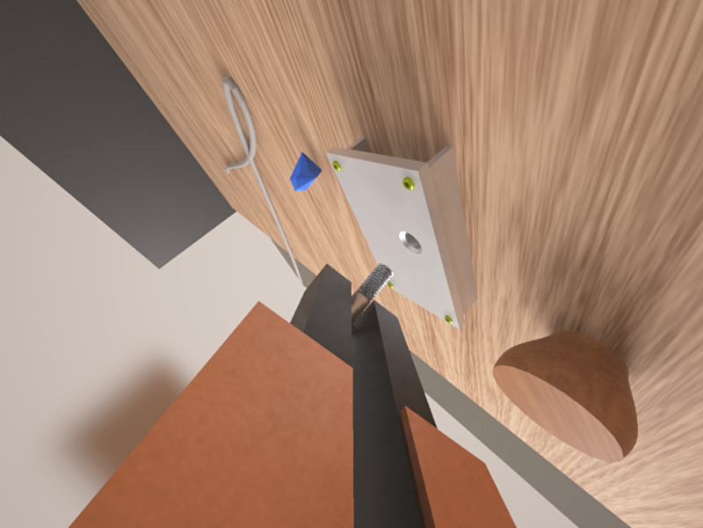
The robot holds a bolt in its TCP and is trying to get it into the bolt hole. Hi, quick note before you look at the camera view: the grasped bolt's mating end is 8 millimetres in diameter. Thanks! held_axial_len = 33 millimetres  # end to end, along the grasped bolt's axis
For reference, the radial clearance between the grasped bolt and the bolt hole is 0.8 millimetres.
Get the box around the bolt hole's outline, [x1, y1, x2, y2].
[402, 234, 419, 251]
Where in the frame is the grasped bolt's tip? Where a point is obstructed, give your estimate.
(386, 268)
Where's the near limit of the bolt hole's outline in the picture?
(414, 239)
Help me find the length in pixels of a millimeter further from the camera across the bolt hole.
1.0
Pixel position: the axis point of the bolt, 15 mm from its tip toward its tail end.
(364, 295)
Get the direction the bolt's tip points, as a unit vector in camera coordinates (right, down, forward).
[0.64, -0.72, 0.29]
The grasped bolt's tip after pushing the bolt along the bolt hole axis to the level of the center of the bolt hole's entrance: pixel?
(412, 244)
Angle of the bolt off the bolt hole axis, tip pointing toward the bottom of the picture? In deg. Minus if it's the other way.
-6
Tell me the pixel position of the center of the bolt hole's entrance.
(410, 243)
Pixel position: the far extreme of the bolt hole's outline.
(407, 246)
